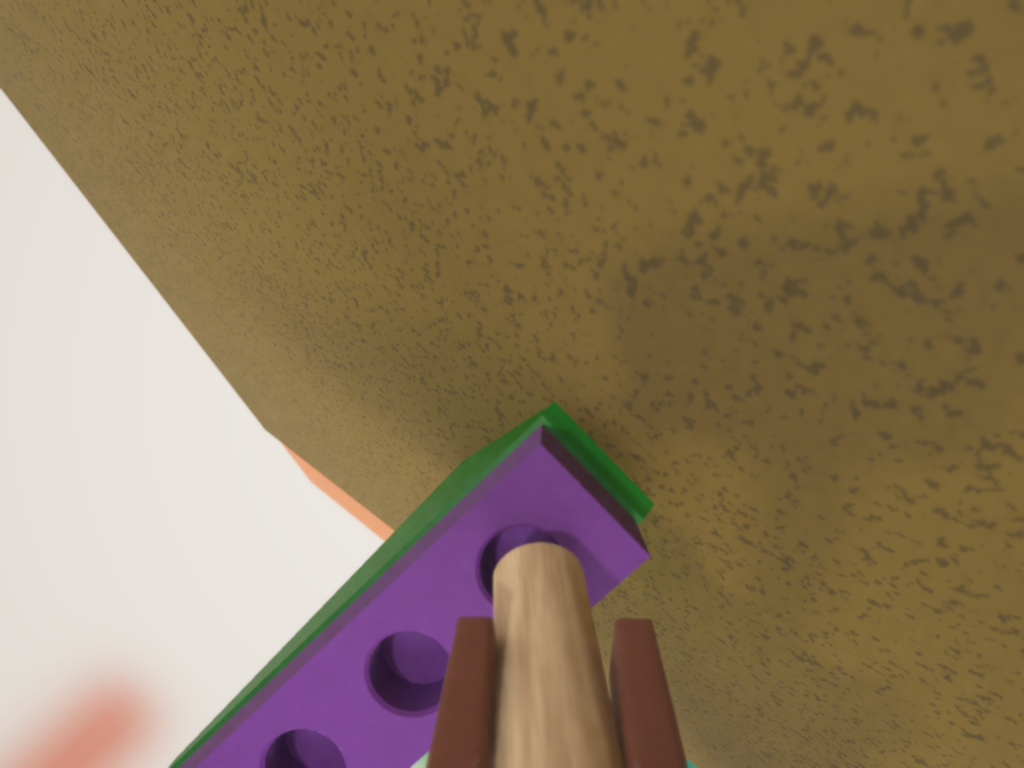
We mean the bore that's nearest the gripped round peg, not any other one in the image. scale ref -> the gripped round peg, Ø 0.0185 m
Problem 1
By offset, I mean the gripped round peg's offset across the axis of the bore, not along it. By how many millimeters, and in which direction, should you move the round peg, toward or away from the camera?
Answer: 1.7 mm away from the camera
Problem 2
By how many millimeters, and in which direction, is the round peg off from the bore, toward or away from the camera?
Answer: 1.7 mm toward the camera
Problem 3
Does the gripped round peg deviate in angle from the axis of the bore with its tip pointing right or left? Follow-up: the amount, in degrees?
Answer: Left, 6.8°
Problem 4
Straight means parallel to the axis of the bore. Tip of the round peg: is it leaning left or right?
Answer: Left.
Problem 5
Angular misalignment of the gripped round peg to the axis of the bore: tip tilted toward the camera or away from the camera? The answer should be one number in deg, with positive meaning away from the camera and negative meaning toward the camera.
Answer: -17.6
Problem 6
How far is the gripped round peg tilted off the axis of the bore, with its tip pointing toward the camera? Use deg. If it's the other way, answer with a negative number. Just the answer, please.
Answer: +17.6
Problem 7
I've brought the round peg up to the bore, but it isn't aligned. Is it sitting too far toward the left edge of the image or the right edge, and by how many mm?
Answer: The right edge, 3.1 mm
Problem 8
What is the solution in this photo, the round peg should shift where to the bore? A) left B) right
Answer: A
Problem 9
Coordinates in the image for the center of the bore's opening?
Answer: (523, 570)
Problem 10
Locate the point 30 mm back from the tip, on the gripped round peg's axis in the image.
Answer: (552, 707)
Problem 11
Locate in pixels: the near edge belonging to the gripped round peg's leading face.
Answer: (542, 543)
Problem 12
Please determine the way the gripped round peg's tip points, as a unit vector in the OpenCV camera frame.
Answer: [-0.04, -0.41, 0.91]
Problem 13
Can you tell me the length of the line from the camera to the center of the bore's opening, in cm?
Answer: 13.3 cm
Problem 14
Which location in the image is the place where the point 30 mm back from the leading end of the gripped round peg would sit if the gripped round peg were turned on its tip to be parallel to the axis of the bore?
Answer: (534, 657)
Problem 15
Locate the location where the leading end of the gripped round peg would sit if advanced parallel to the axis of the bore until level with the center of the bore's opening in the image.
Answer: (538, 564)
